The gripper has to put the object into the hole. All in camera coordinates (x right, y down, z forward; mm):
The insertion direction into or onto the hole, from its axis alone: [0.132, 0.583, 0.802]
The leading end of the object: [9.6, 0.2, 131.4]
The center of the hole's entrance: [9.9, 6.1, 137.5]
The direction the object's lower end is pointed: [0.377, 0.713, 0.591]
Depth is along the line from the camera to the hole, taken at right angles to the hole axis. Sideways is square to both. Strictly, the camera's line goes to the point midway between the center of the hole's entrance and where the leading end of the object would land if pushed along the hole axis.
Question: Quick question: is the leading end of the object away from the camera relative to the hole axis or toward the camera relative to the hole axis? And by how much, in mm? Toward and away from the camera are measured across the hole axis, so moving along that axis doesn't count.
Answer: 1 mm away
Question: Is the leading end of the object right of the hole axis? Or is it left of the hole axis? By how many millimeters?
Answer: 1 mm right
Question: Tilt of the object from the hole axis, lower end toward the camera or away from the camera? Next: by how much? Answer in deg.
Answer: 15 deg toward
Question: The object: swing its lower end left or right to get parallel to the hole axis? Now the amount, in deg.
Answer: 14 deg left
